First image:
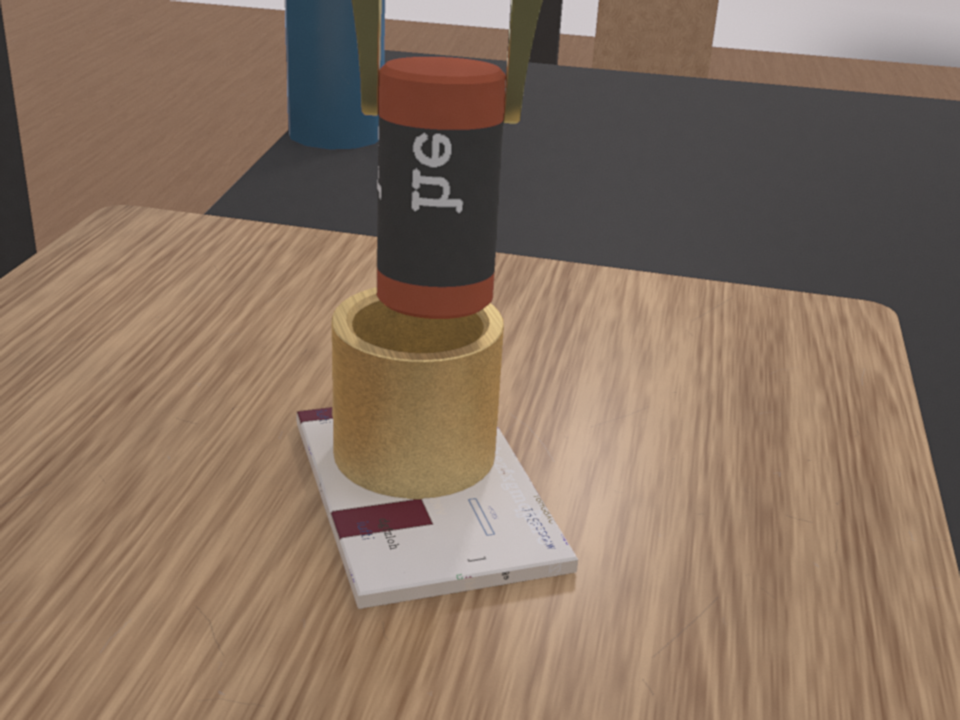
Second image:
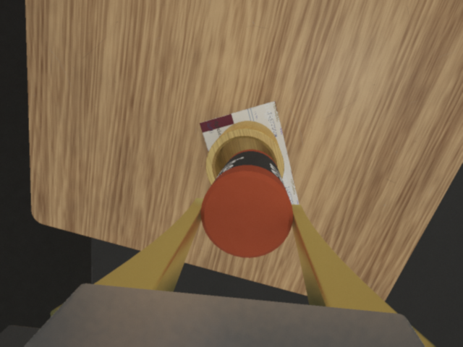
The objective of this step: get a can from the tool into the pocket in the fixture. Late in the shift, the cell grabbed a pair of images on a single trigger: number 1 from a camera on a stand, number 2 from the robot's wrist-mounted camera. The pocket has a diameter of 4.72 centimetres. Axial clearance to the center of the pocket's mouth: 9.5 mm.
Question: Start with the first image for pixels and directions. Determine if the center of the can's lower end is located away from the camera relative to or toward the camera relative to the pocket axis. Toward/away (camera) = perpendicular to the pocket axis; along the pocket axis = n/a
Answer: toward
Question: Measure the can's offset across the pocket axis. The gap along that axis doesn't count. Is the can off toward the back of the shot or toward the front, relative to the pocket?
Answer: Toward the front
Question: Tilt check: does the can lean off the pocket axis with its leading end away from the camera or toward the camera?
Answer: toward
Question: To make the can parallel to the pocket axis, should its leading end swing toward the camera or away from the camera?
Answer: away
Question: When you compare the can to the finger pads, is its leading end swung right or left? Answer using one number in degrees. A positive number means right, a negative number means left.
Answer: 1
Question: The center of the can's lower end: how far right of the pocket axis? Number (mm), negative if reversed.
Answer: 5.6
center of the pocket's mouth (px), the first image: (418, 319)
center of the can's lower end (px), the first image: (434, 299)
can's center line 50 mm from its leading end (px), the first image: (439, 159)
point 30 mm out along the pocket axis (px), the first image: (420, 241)
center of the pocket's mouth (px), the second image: (244, 168)
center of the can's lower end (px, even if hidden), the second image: (251, 176)
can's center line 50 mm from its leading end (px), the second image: (248, 196)
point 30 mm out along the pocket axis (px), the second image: (241, 181)
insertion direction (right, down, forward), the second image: [0.11, -0.30, 0.95]
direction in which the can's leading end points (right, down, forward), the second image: [0.10, -0.21, 0.97]
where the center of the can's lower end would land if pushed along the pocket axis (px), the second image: (251, 172)
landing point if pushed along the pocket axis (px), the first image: (433, 323)
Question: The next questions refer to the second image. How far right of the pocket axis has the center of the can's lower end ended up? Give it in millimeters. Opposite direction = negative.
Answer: 6.0
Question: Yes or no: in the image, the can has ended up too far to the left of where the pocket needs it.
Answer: No
